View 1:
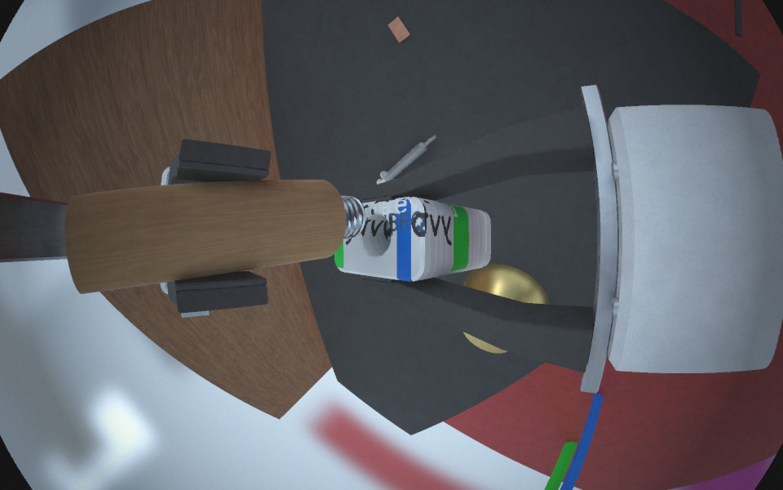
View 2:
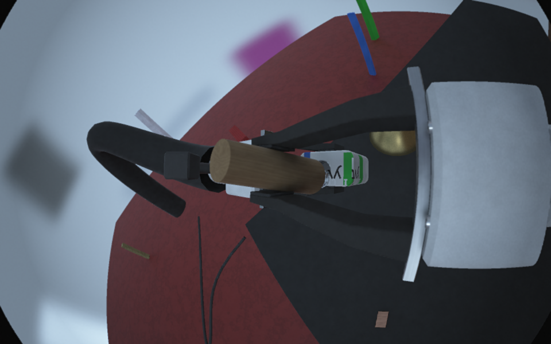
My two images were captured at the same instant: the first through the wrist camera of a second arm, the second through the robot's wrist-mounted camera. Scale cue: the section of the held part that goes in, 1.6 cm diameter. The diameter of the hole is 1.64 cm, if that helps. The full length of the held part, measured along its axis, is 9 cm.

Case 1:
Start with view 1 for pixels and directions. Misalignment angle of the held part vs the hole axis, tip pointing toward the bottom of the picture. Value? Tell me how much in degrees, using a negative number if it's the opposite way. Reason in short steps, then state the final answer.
Tip at (351, 216)
50 mm back along its center line: (219, 227)
If it were straight, that would be at (215, 209)
The difference has a component of 18.7 px toward the bottom of the picture
At about 3.71 px/mm, that's 18.7 / 3.71 = 5.0 mm
Its back end leans asin(5.0 / 50) = 6° that way, so its tip points toward the top of the picture
Answer: -6

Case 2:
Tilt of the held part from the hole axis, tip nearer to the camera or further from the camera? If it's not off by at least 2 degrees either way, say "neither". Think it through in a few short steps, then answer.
If it were straight, the held part would be seen about 52° from end-on
It's seen about 45° from end-on
Its back end leans 52 - 45 = 7° nearer to the camera, so its tip points further from the camera
Answer: further

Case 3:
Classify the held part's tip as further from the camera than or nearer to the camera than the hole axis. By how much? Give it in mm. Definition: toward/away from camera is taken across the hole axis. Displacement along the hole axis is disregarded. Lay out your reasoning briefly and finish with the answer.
View 1: tip at (351, 216), hole at (374, 235)
View 2: tip at (321, 178), hole at (321, 170)
Let g be the gap along the axis, d the offset away from view 1's camera, and s the offset downward in view 1
s ≈ -6.6 mm
In view 1 it looks 8.8 mm out along the axis: 0.73 g + 0.68 d + 0.03 s = 8.8
In view 2 it looks -0.1 mm out along the axis: 0.44 g - 0.9 d - 0.02 s = -0.1
Solving: g = 8.3 mm, d = 4.3 mm
Answer: 4.3 mm further

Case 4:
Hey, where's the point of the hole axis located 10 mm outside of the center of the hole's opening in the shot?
(354, 234)

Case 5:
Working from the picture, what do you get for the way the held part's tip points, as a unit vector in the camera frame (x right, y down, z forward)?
[0.60, -0.11, 0.80]

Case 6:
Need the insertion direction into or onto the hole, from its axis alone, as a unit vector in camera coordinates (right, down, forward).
[0.68, 0.00, 0.73]

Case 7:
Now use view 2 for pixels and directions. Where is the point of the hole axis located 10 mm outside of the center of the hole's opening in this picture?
(316, 169)

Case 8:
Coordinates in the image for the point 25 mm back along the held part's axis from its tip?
(302, 175)

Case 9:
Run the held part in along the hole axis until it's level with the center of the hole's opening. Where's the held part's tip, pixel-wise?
(325, 178)

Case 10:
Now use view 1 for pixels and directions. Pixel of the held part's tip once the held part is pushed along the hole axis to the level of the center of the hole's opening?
(367, 217)
